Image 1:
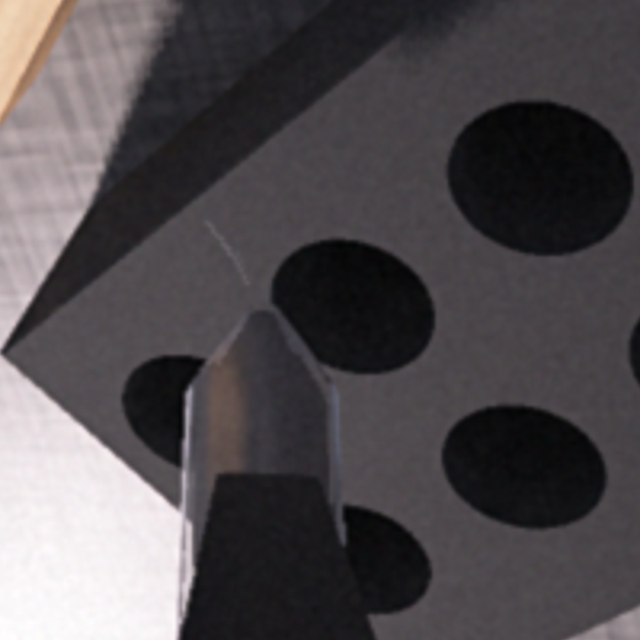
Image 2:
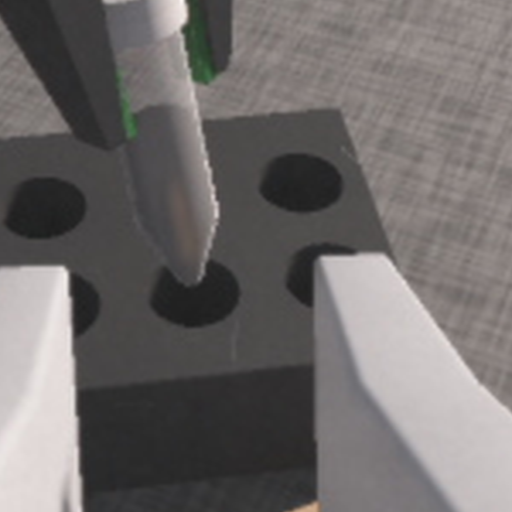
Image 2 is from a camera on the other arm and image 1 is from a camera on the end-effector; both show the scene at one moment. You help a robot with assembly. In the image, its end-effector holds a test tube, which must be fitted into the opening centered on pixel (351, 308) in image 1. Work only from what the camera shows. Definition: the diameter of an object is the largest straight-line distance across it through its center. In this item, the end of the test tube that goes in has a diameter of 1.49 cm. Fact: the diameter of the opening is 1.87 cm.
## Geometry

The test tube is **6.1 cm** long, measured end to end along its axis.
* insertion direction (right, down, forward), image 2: [-0.01, 0.76, 0.64]
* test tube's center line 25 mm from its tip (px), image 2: (165, 166)
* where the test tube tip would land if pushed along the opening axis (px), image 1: (300, 237)
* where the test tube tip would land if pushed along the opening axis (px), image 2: (189, 331)
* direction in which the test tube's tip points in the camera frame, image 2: [0.18, 0.86, 0.47]
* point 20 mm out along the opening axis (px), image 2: (194, 219)

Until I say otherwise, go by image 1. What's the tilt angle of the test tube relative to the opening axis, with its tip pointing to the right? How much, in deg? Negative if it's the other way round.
-16

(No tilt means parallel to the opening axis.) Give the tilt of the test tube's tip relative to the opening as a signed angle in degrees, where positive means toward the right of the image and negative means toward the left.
-16°
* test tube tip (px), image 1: (263, 316)
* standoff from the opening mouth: 14.5 mm
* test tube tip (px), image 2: (190, 280)
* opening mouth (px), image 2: (192, 291)
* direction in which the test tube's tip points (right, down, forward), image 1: [0.07, -0.66, 0.75]

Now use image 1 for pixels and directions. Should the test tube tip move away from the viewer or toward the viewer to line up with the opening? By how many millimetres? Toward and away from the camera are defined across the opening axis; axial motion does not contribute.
6.3 mm away

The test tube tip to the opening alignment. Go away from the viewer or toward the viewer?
away
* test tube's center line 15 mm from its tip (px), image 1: (262, 415)

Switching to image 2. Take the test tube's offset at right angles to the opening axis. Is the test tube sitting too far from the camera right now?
No
